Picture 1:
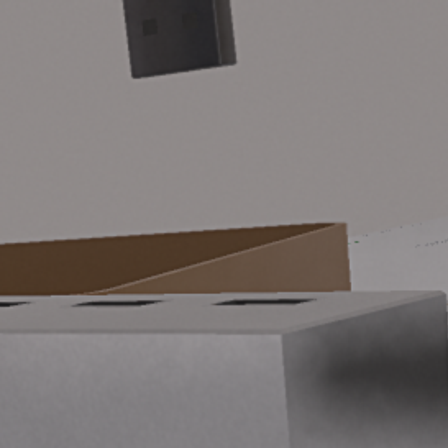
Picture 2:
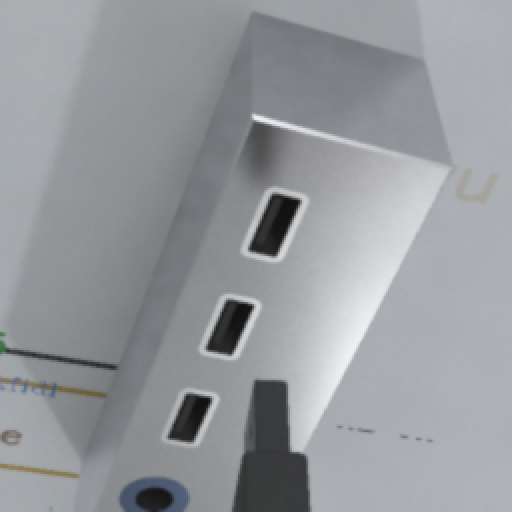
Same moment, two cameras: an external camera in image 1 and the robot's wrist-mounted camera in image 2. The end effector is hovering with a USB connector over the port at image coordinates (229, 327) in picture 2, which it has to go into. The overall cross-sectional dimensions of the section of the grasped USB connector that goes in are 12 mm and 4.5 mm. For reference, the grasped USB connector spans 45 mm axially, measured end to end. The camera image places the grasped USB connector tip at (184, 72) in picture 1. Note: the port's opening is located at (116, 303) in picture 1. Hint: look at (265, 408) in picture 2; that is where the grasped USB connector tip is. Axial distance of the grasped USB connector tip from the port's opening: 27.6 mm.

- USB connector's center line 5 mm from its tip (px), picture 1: (179, 29)
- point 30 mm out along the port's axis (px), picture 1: (94, 62)
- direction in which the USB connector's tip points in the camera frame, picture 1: [0.13, 0.98, 0.16]
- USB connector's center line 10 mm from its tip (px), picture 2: (266, 474)
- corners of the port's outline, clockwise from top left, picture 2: (226, 297), (255, 304), (232, 356), (204, 350)
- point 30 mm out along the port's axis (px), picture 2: (225, 489)
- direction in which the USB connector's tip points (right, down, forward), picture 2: [-0.08, -0.52, 0.85]
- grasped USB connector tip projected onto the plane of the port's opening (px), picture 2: (263, 265)
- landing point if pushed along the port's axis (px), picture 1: (203, 303)

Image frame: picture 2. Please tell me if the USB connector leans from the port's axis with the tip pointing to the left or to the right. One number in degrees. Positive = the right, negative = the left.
-1

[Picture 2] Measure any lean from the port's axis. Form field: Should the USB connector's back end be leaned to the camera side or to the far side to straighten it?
The back end should be leaned 2° to the camera side.

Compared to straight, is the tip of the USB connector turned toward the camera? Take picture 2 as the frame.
Yes

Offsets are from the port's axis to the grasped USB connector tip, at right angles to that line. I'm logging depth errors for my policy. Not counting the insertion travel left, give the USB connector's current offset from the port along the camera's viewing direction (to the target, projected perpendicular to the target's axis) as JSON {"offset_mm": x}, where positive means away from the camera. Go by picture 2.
{"offset_mm": -13.6}

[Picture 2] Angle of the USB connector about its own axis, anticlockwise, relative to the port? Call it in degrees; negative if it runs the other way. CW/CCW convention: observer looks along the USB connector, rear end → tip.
11

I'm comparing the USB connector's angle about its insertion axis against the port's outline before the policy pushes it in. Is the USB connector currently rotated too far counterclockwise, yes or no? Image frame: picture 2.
Yes.

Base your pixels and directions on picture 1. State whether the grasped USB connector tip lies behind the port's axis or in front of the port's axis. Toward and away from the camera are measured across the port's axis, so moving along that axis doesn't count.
in front

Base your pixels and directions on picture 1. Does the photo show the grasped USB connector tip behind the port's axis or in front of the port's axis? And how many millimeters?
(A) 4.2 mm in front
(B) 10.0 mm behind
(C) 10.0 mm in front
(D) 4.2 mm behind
C
